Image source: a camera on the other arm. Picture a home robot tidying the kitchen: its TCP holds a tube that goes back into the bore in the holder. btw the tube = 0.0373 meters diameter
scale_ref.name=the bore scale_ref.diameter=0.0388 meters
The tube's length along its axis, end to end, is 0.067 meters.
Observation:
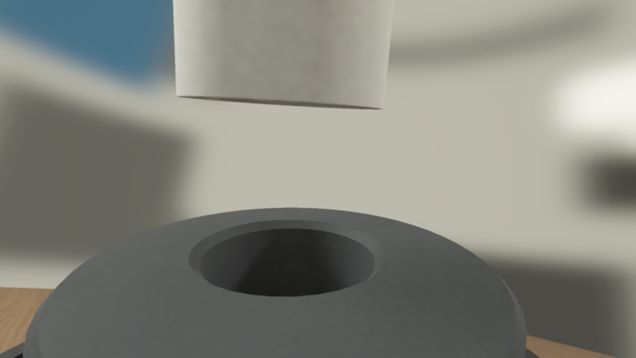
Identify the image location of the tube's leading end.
[283, 103]

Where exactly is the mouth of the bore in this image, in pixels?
[289, 246]

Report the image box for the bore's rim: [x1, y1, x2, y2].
[199, 221, 375, 290]

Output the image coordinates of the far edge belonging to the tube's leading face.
[284, 105]

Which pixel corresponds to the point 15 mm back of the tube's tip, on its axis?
[286, 18]

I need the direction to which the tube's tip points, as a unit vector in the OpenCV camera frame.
[-0.06, 0.98, 0.21]

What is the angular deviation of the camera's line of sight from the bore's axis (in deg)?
68.5°

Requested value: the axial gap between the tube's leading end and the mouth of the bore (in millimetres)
31.3 mm

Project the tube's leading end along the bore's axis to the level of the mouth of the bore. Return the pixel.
[282, 259]

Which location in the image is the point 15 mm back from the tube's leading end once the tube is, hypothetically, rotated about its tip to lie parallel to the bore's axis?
[284, 19]

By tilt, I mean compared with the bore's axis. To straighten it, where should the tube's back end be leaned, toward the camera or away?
It should be leaned away from the camera.

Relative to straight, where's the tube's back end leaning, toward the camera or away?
It's leaning toward the camera.

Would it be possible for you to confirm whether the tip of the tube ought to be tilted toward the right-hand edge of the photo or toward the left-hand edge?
It ought to be tilted toward the right-hand edge.

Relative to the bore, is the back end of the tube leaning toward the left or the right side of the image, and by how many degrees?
Toward the right side, 1.7 degrees

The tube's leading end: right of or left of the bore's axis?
Left

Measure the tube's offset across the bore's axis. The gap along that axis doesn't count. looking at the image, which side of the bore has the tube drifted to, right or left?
left

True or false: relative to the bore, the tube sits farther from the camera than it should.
False

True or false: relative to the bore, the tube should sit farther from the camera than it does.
True
